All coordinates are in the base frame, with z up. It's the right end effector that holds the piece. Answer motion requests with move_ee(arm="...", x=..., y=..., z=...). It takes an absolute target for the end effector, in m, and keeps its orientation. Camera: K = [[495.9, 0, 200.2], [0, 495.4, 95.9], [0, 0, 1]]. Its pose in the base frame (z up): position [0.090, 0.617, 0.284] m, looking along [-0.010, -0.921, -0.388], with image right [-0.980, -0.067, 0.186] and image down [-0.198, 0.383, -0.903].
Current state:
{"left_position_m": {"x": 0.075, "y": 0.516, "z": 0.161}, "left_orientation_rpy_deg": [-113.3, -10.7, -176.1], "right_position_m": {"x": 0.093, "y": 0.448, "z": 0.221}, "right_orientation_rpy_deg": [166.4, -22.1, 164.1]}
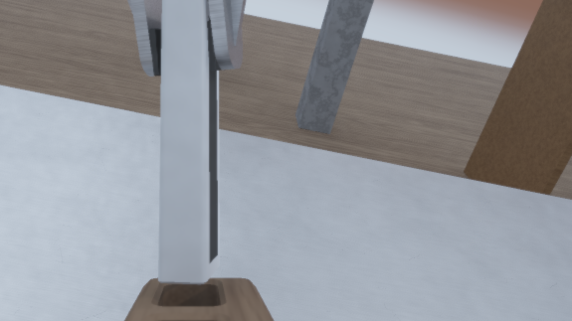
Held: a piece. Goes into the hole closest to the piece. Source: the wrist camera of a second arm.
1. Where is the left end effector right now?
{"x": 0.075, "y": 0.516, "z": 0.161}
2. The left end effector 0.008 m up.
move_ee(arm="left", x=0.075, y=0.516, z=0.169)
